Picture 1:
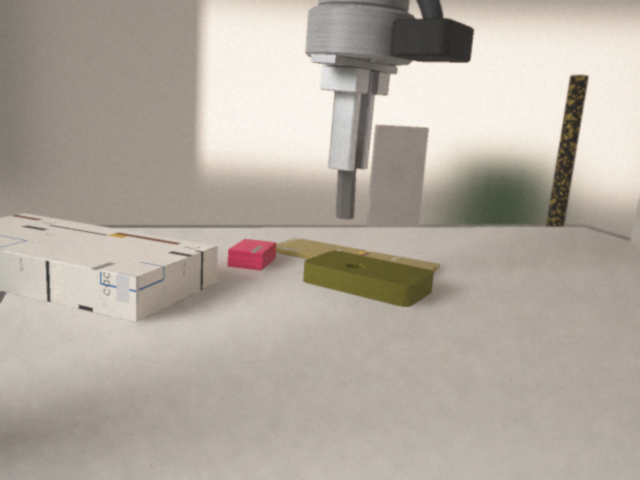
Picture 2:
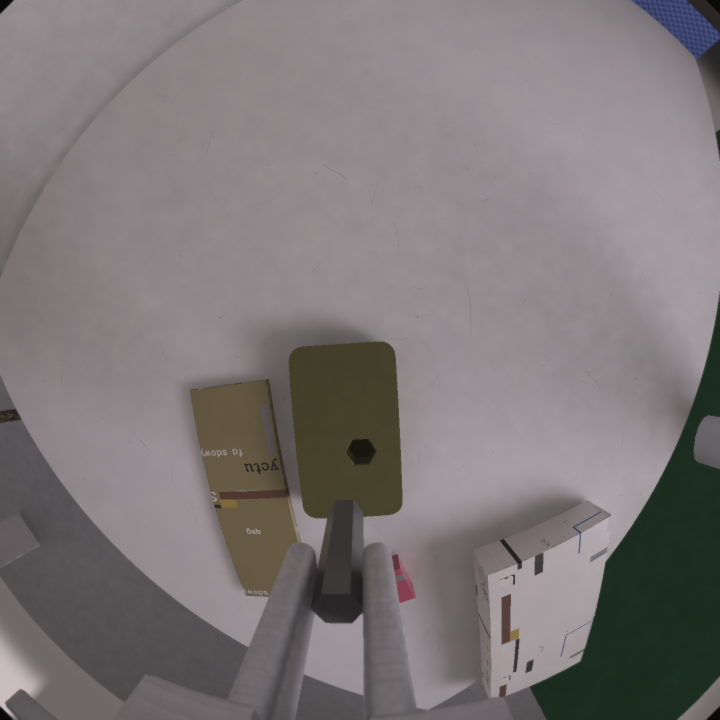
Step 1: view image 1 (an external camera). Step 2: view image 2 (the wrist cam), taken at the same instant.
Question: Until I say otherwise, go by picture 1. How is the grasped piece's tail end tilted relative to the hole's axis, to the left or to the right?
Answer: Left

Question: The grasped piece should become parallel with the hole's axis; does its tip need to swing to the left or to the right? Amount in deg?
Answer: Left, 2°

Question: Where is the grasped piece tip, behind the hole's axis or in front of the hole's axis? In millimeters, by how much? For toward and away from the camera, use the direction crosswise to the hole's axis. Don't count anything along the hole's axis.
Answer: Behind, 13.9 mm

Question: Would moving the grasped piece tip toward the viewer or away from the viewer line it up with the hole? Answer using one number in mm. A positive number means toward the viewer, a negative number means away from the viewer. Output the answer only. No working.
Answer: 13.9

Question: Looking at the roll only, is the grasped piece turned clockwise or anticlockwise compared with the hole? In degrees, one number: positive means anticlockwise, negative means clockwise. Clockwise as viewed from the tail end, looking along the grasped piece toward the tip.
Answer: -2

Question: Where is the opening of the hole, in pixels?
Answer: (355, 265)

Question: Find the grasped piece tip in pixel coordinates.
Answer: (344, 217)

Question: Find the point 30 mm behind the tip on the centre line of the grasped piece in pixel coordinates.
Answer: (346, 179)

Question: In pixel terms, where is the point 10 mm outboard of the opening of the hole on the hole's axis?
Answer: (356, 253)

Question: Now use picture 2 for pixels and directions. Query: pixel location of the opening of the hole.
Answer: (360, 452)

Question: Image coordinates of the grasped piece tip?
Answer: (345, 512)

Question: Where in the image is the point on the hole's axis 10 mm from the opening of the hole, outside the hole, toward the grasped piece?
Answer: (360, 458)

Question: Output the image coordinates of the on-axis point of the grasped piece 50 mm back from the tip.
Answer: (338, 596)

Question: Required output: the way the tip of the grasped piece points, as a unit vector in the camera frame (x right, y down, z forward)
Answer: [0.00, -0.03, 1.00]

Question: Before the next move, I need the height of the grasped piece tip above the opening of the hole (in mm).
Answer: 34.6 mm

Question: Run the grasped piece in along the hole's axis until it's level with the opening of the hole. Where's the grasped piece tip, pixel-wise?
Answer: (348, 482)

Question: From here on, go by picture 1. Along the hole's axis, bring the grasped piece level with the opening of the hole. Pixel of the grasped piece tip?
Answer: (341, 260)

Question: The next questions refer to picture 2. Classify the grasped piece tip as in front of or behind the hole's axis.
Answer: Behind

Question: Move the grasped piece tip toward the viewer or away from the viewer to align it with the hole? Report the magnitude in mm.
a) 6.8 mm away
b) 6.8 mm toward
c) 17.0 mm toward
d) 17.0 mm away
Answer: c
